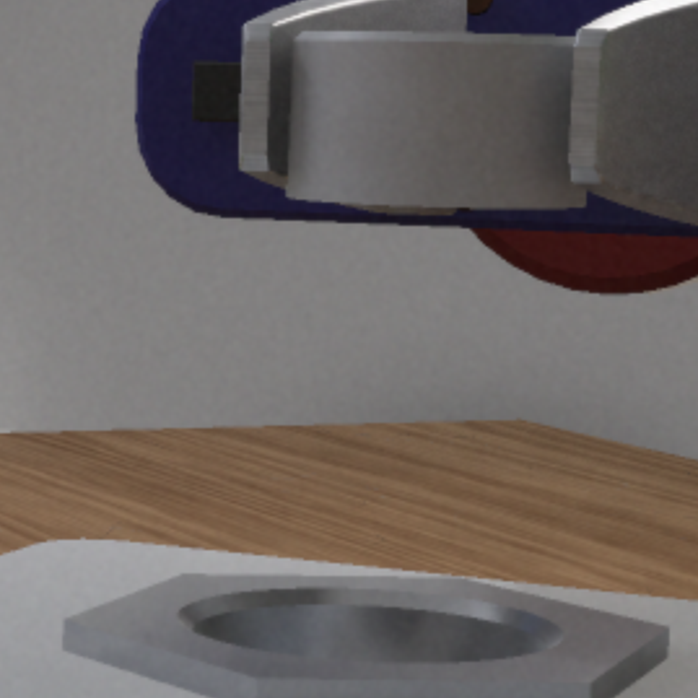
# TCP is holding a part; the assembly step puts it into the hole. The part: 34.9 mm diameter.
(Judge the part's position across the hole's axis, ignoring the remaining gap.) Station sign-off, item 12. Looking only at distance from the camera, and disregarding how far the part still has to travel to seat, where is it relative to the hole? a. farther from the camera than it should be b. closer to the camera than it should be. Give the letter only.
a
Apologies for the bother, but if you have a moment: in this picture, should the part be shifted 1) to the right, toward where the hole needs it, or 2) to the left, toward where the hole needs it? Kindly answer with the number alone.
2
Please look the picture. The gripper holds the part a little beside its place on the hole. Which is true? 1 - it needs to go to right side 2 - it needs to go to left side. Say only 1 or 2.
2
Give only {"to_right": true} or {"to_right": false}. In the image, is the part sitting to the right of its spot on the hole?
{"to_right": true}
